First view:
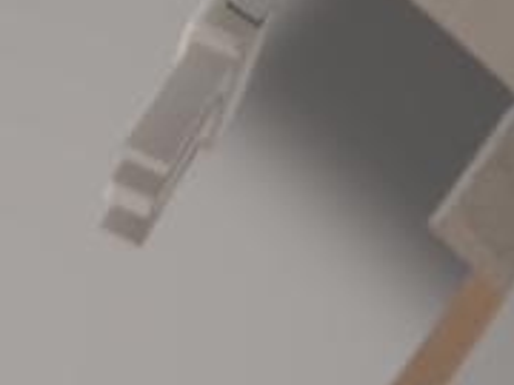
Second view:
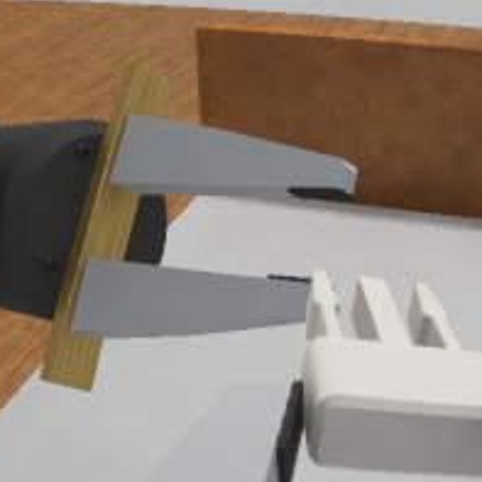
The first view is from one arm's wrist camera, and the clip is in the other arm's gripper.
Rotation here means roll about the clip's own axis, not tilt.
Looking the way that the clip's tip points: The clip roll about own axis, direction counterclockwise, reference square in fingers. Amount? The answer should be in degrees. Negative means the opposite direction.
-12

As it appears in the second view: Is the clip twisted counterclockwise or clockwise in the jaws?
clockwise

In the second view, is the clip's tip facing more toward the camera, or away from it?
away

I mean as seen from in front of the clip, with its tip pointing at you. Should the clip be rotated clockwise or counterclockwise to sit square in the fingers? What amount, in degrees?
clockwise, 12°

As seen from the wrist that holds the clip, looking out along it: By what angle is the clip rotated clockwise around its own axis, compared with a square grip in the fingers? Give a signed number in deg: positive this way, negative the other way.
12
